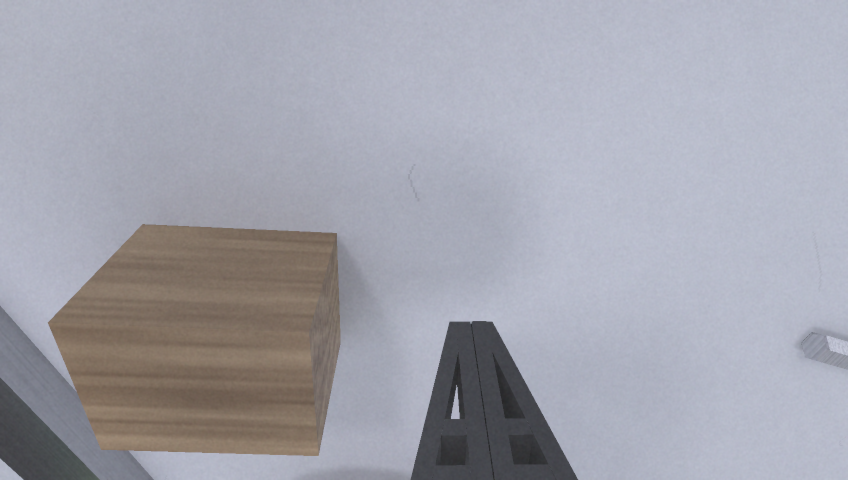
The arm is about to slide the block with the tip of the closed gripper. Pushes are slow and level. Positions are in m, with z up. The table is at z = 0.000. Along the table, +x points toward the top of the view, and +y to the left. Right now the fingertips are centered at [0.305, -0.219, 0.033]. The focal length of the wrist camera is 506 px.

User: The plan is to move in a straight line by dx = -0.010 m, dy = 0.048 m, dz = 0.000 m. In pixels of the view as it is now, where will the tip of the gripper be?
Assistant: [249, 371]

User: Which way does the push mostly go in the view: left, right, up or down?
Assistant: left

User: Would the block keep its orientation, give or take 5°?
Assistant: Yes

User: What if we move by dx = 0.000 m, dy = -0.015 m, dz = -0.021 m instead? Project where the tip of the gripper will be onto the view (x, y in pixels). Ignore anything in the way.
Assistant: [523, 276]

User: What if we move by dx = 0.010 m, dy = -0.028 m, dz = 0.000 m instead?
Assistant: [613, 297]

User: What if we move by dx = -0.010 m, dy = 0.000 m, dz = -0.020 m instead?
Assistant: [461, 311]

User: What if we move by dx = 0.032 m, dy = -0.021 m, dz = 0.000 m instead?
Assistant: [598, 197]

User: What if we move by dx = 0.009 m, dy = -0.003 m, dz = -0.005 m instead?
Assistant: [481, 286]

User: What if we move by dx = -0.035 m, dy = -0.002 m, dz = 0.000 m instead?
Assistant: [469, 443]
